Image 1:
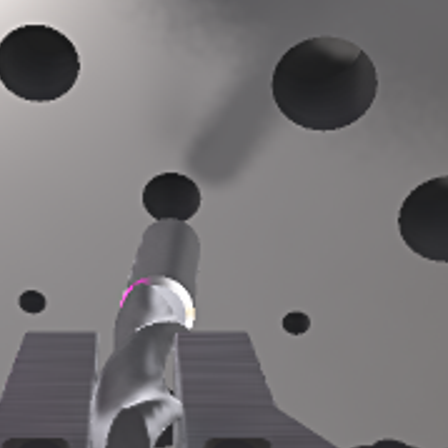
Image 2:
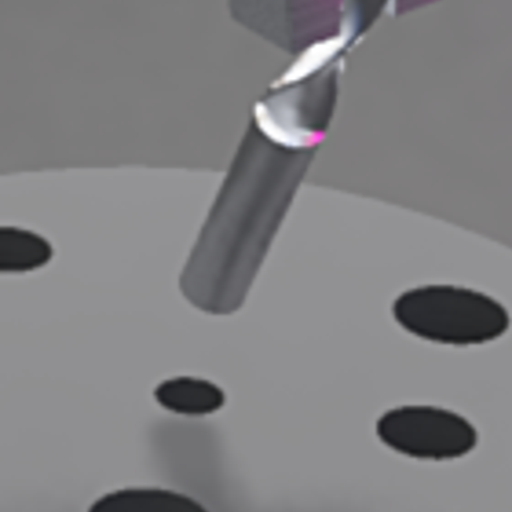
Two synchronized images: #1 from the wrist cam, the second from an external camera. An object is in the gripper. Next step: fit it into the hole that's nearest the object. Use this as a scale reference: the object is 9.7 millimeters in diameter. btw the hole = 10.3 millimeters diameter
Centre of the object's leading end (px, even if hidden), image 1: [170, 247]
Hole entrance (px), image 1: [171, 198]
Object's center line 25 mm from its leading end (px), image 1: [161, 291]
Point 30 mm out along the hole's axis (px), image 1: [164, 302]
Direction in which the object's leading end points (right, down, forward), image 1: [0.08, -0.02, 1.00]
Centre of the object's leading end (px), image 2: [209, 293]
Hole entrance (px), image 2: [189, 395]
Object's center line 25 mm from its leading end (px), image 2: [266, 171]
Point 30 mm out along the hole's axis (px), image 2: [208, 215]
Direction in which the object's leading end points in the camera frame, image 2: [-0.21, 0.62, 0.76]
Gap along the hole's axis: 19 mm
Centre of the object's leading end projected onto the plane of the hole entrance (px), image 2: [197, 404]
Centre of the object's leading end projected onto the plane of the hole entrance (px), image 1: [174, 186]
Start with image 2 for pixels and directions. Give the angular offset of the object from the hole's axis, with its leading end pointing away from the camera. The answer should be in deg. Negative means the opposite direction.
14
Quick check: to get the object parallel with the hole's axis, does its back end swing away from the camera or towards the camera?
Away
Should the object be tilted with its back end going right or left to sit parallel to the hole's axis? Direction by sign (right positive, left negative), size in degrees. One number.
-14
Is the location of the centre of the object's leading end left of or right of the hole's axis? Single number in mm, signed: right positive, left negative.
1
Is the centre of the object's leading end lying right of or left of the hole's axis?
Right
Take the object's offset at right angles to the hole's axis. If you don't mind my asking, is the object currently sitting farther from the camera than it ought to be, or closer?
closer
